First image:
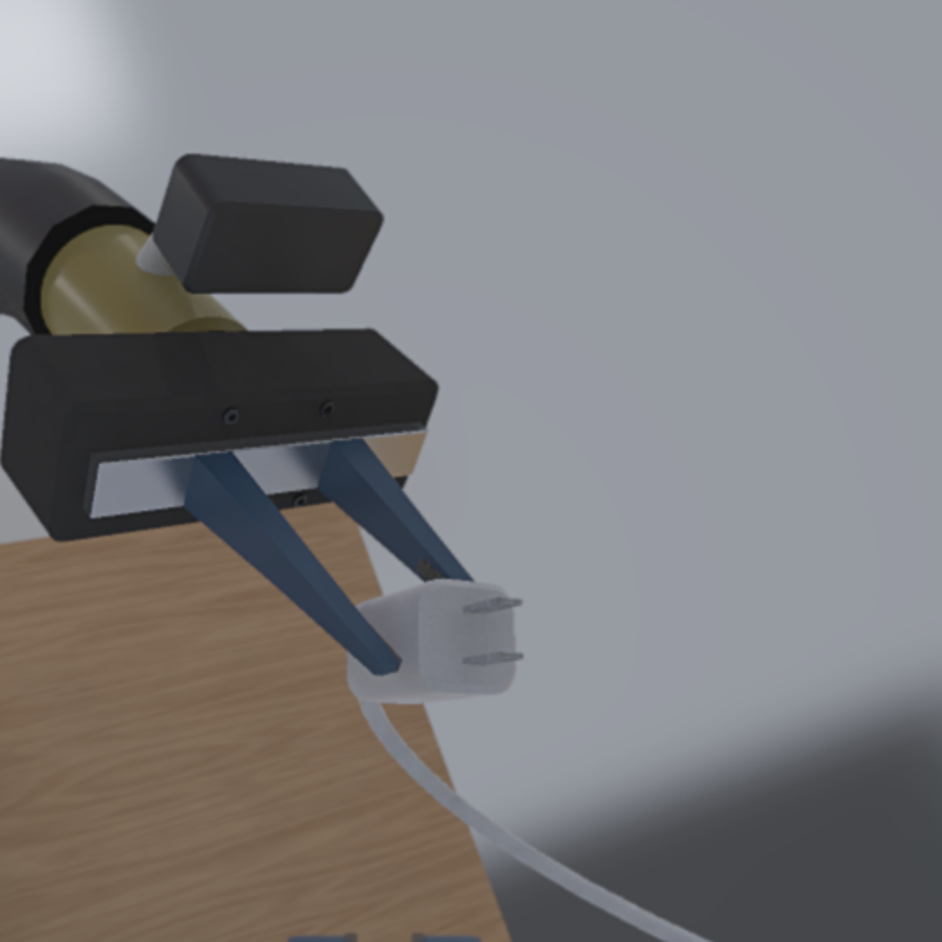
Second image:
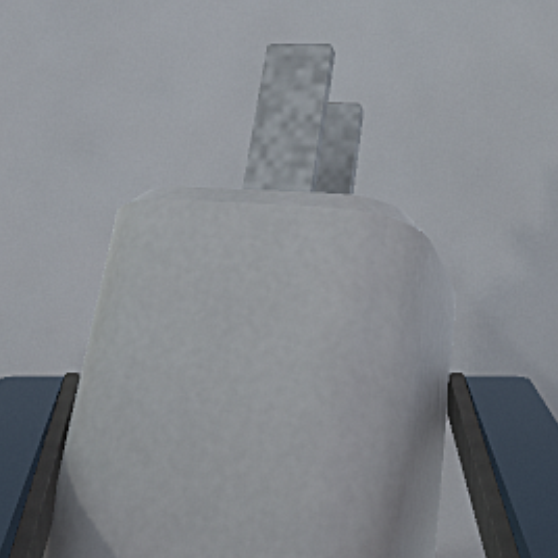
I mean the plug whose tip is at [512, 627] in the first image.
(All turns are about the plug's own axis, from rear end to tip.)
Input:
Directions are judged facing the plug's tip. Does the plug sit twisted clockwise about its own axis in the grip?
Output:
yes
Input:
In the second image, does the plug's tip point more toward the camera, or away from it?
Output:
away
